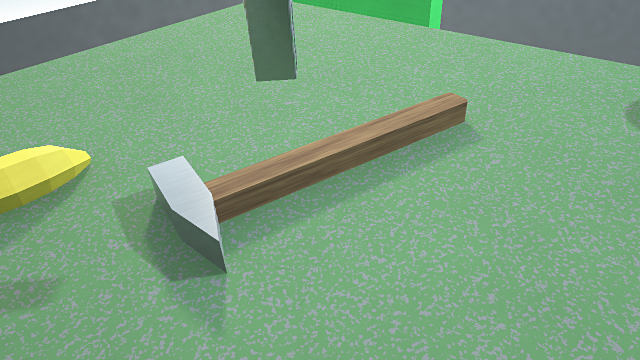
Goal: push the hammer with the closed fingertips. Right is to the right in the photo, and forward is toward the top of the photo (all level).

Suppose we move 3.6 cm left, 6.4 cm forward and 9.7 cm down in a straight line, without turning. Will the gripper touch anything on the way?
Yes
